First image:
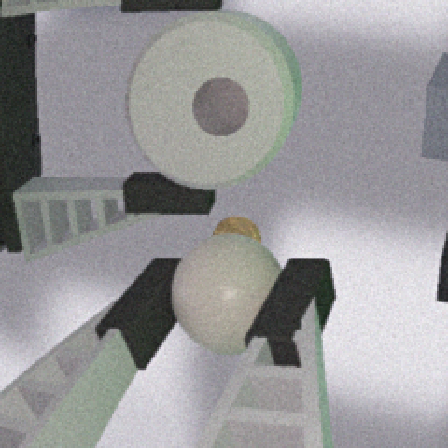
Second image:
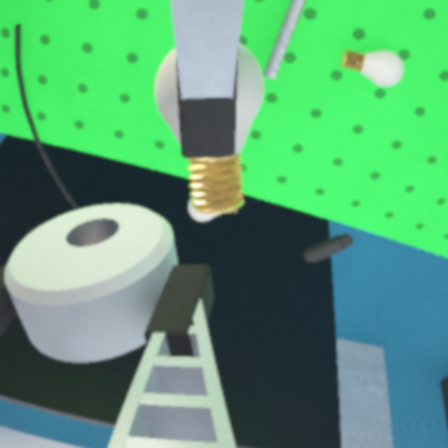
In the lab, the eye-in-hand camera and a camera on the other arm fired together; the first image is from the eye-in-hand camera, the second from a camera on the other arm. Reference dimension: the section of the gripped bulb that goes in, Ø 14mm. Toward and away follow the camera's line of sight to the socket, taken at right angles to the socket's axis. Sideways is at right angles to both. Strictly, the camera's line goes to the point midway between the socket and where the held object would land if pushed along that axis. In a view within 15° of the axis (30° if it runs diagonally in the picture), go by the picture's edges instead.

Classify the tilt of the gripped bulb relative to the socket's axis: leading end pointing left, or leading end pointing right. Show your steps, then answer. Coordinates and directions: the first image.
Leading end at (236, 238)
30 mm back along its center line: (229, 294)
If it were straight, that would be at (211, 297)
The difference has a component of 18.4 px right
At about 4.16 px/mm, that's 18.4 / 4.16 = 4.4 mm
Its tail end leans asin(4.4 / 30) = 8° that way, so its leading end points left
Final answer: left

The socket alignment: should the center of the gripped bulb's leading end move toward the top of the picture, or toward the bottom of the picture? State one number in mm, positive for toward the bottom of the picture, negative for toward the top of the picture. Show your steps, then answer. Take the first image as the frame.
Leading end at (236, 238), socket at (220, 107)
Gap along the axis ≈ 4.0 mm
Pushed straight in, it lands at (239, 232)
Its miss has a component of 126.8 px toward the bottom of the picture
Scale that way ≈ 3.63 px/mm
Offset = 126.8 / 3.63 = 34.9 mm
Final answer: -34.9
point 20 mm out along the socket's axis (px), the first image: (198, 125)
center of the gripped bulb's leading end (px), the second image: (218, 205)
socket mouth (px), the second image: (92, 231)
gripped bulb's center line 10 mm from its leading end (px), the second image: (214, 168)
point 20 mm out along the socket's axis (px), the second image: (76, 162)
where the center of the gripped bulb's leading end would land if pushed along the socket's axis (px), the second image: (219, 219)

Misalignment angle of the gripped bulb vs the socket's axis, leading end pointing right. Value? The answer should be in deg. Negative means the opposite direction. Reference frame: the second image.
-1
